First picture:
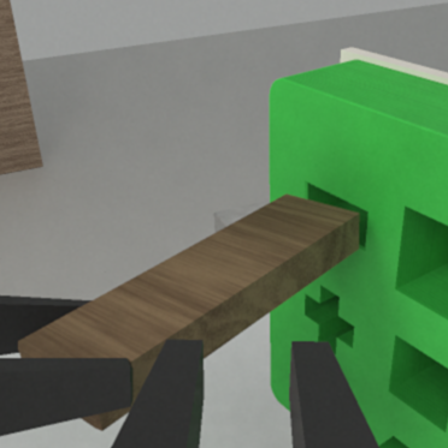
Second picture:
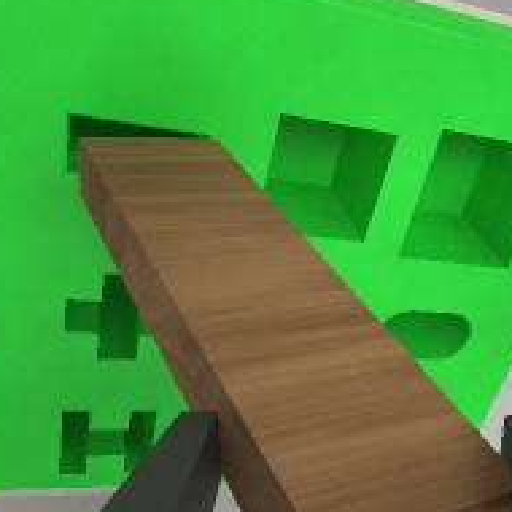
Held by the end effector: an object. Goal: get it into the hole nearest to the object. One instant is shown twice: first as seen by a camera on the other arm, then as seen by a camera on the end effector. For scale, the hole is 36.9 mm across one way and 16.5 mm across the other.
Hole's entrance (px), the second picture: (138, 155)
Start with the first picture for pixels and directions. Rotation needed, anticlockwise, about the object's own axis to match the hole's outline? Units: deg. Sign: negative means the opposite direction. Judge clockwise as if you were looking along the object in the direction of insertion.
-4
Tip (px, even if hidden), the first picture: (323, 219)
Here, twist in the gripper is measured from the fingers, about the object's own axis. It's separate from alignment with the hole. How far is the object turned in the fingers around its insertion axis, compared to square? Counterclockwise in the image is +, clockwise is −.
-14°
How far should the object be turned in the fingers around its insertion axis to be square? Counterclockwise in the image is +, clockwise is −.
14°
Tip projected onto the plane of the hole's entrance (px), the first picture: (337, 214)
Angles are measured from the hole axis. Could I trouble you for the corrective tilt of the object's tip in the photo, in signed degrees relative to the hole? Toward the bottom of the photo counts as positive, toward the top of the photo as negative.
+7°
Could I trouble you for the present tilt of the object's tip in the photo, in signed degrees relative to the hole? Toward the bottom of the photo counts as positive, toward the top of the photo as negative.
-7°
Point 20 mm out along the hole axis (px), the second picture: (143, 186)
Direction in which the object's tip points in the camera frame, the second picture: [-0.48, -0.60, 0.64]
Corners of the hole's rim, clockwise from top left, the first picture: (306, 183), (366, 213), (363, 248), (305, 216)
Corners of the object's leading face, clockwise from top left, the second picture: (83, 139), (211, 141), (206, 186), (83, 189)
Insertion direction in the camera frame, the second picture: [-0.29, -0.61, 0.74]
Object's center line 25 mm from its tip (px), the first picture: (286, 242)
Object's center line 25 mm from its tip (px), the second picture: (178, 207)
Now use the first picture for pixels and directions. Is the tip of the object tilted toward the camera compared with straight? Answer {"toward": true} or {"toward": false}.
{"toward": false}
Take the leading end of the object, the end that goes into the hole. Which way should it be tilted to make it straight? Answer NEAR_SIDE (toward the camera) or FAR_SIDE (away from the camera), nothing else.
NEAR_SIDE
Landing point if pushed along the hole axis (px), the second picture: (146, 152)
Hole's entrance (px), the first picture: (334, 214)
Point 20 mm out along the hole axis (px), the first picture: (298, 229)
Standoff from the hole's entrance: 8 mm
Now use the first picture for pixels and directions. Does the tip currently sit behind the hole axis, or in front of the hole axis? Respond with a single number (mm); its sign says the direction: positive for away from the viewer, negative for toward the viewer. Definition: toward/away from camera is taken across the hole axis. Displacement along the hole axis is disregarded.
-2
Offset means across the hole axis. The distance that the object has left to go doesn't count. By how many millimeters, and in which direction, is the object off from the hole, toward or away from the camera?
2 mm toward the camera
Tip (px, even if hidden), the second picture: (149, 164)
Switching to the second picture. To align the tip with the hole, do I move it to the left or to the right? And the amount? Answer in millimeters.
2 mm left
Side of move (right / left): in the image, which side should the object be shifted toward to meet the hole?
Left
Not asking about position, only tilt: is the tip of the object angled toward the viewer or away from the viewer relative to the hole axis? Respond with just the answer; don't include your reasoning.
Toward
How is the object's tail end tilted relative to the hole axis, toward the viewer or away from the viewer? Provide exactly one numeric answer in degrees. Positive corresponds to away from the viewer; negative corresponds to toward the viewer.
3
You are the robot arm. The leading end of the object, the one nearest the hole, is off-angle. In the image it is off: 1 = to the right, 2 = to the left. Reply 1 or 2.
2
